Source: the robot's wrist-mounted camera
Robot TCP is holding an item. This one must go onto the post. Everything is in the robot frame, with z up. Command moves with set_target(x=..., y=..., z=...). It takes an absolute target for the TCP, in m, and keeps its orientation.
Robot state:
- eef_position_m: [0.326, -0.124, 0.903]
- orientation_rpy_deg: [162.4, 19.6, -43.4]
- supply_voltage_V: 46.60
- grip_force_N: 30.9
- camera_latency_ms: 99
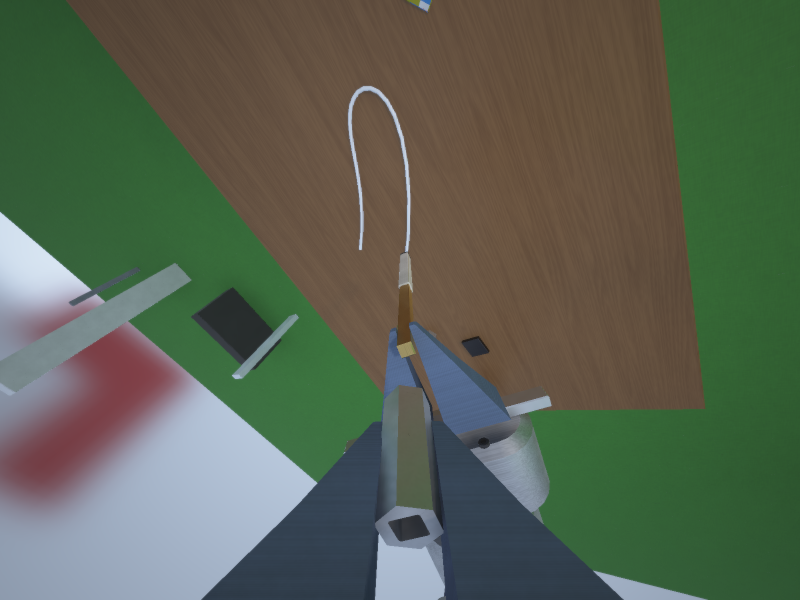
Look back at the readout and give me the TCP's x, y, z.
[0.326, -0.124, 0.903]

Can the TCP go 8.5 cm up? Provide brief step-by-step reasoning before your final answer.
Now at [0.326, -0.124, 0.903]
Move by [0.000, 0.000, 0.085]
x: 0.326 + 0.000 = 0.326
y: -0.124 + 0.000 = -0.124
z: 0.903 + 0.085 = 0.988
Answer: set_target(x=0.326, y=-0.124, z=0.988)
